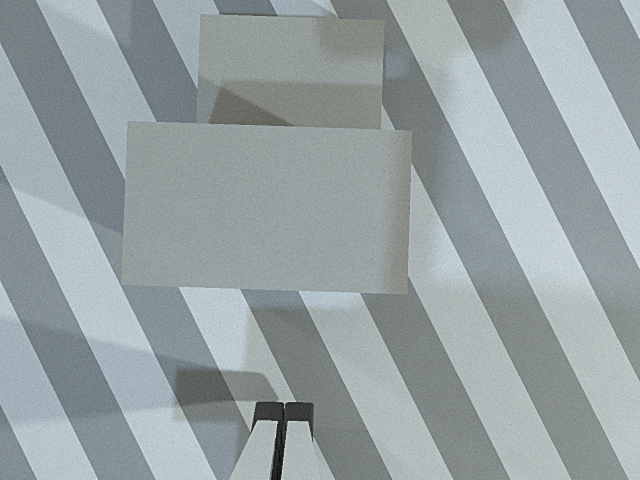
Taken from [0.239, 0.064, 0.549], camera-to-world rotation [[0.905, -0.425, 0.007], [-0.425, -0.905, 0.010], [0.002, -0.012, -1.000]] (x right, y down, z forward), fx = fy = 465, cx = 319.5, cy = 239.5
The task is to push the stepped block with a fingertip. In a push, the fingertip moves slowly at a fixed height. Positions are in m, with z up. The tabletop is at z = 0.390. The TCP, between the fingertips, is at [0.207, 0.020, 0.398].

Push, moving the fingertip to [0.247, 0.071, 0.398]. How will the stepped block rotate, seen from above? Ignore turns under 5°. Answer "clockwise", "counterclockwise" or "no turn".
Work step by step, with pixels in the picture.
The push goes from [285, 410] to [331, 212].
In the picture, it goes mostly up.
The center of mass is at [283, 184]. Projected to the push's height, it's at [288, 191].
The push's line passes right of the center of mass.
Pushing up, right of the center of mass, turns it counterclockwise.
Answer: counterclockwise

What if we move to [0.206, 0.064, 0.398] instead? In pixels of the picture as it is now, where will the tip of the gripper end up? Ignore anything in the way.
[224, 287]

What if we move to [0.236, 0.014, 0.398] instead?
[374, 388]
